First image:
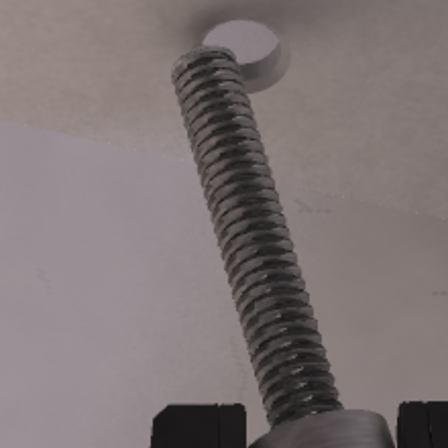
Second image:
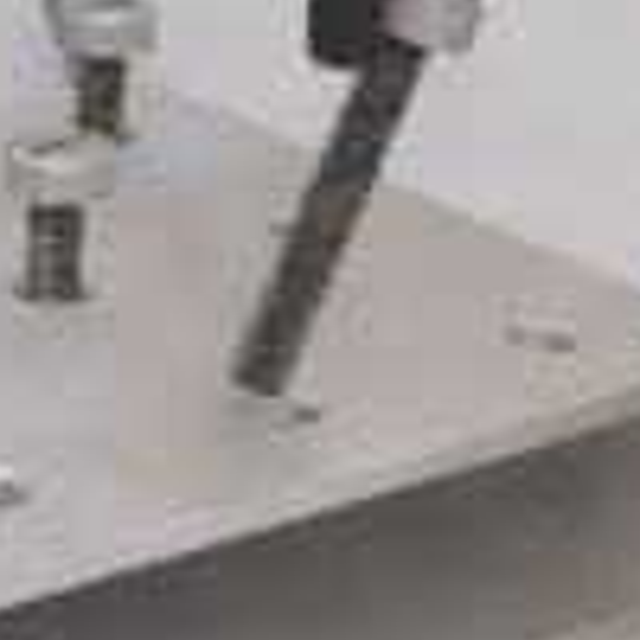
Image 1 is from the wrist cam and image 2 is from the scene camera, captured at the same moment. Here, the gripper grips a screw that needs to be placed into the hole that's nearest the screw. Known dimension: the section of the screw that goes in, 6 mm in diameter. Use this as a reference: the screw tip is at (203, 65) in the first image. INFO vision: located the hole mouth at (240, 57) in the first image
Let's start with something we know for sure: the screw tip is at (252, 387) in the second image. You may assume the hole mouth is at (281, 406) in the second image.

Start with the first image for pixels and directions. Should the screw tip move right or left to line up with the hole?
right
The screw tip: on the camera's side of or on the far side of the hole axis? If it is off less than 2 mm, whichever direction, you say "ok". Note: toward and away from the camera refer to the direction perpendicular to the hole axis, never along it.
ok
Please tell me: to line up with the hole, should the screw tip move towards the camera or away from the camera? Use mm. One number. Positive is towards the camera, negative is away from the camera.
-1.5
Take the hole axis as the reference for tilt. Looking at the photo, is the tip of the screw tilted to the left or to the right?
To the left.
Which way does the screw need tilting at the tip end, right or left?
Right
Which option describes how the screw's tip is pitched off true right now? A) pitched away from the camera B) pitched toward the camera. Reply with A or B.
B
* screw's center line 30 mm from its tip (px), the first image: (293, 374)
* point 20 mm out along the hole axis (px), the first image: (244, 225)
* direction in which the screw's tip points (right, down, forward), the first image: [-0.24, -0.83, 0.51]
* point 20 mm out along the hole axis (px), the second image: (301, 203)
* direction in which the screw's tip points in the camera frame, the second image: [-0.34, 0.88, 0.34]
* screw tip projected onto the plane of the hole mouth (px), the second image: (250, 412)
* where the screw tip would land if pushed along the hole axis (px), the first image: (203, 45)
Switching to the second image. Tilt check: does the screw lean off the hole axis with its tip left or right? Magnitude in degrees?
left, 17.2°
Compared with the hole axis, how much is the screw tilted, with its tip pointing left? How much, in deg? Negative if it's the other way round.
+17.2
